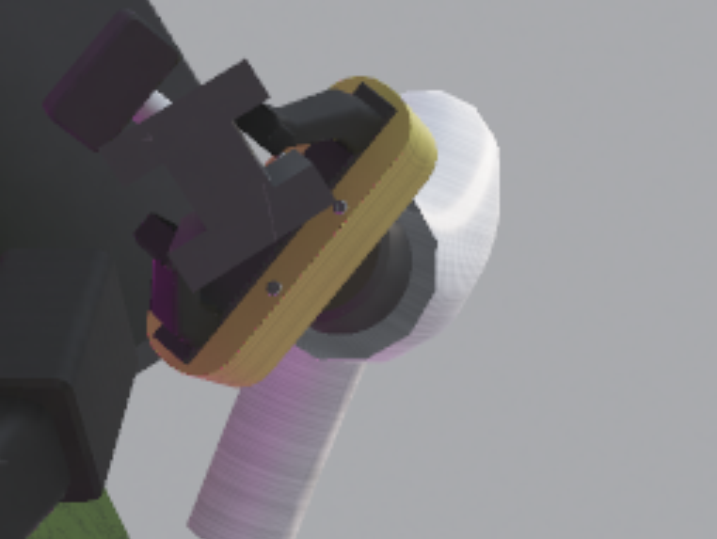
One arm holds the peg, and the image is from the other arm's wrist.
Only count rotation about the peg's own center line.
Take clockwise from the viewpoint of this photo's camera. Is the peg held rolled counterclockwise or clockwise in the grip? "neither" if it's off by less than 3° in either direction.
Clockwise
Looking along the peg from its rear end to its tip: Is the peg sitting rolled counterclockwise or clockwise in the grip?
Counterclockwise
